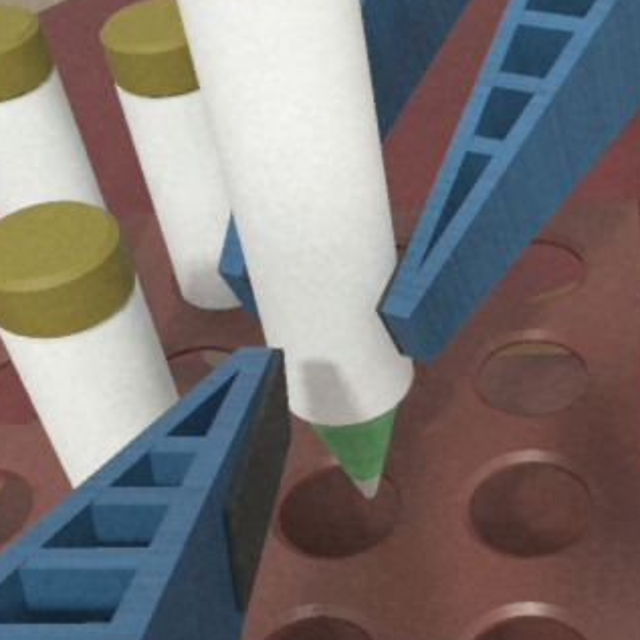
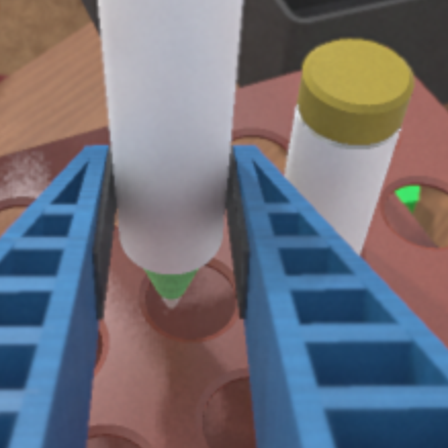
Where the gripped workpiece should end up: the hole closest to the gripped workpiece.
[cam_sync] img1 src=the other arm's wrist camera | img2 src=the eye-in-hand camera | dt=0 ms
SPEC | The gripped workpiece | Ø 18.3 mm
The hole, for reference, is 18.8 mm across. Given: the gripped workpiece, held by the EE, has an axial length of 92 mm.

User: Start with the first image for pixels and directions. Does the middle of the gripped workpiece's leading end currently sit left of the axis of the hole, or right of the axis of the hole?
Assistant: Right
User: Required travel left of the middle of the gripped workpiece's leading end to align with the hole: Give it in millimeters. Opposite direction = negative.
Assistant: 4.8
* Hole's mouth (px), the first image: (339, 504)
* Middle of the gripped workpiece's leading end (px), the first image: (369, 493)
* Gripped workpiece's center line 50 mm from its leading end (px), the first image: (314, 222)
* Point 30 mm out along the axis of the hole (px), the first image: (305, 358)
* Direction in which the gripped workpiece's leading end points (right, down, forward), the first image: [0.06, 0.71, 0.70]
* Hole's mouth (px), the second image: (191, 295)
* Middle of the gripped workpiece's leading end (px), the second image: (171, 303)
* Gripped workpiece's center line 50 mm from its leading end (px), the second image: (170, 127)
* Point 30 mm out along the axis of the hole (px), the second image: (194, 203)
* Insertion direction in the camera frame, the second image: [-0.01, 0.65, 0.76]
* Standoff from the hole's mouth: 1.3 mm
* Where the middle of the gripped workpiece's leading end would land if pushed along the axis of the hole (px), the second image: (171, 307)
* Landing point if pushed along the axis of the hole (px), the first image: (370, 499)
